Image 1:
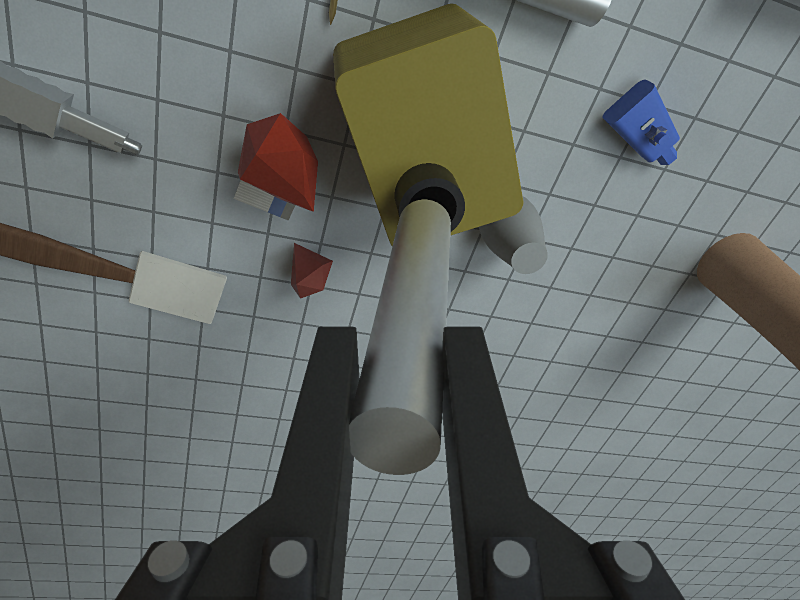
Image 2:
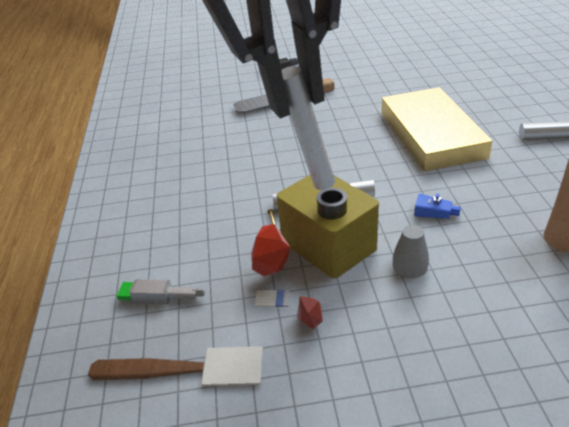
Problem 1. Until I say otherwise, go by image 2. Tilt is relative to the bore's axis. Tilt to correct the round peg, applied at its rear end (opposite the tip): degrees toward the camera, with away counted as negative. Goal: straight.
-1.9°

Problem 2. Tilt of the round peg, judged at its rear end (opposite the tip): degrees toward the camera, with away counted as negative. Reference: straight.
1.9°

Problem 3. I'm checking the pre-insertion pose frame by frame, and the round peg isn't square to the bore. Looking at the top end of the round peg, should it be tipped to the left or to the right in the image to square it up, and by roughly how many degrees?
To the right, about 12.8°

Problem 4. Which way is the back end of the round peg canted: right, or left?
It's canted left.

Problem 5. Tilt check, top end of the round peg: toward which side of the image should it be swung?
Right

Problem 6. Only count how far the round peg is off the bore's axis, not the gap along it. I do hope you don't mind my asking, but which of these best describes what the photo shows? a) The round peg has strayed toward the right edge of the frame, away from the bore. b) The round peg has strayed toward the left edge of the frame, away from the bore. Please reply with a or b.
b

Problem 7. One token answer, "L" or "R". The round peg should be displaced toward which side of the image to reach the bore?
R
